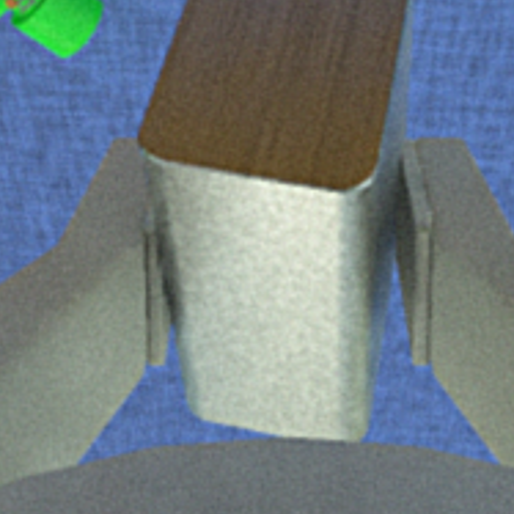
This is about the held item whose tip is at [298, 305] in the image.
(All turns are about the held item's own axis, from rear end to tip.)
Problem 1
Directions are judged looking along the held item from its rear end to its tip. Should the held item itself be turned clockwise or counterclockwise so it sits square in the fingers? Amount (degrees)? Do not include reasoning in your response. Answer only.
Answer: counterclockwise, 12 deg
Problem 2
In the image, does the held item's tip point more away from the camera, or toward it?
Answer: away
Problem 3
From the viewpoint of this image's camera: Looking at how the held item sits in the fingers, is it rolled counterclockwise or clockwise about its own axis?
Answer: clockwise
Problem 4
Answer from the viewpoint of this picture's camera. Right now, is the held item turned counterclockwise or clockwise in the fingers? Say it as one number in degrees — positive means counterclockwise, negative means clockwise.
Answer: -12
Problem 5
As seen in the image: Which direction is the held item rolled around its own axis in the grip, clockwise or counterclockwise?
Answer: clockwise
